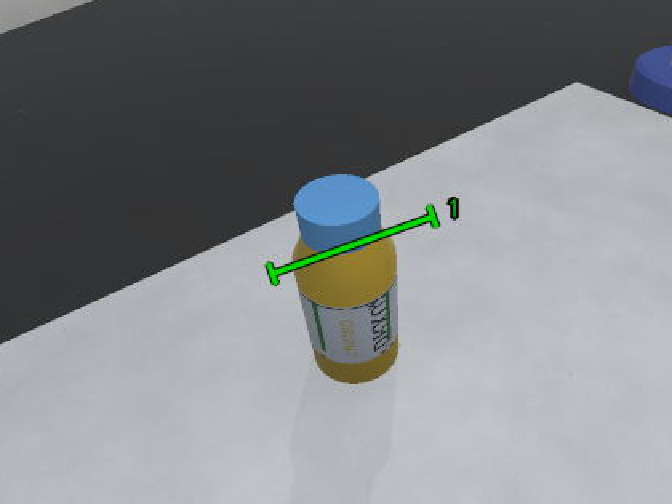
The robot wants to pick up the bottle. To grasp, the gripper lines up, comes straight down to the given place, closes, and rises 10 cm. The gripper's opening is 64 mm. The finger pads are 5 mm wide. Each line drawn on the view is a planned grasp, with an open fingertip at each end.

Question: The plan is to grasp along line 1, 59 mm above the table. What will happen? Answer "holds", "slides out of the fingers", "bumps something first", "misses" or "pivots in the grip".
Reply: holds
